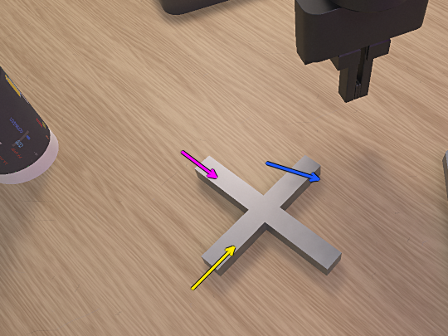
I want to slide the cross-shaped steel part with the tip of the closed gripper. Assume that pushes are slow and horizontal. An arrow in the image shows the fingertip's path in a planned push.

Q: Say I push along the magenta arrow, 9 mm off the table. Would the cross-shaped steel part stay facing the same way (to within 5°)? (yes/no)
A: yes

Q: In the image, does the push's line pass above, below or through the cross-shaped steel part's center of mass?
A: Through it

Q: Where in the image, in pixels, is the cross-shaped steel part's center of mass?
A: (264, 212)

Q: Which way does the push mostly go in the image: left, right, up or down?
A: right

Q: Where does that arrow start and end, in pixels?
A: From (182, 152) to (215, 176)
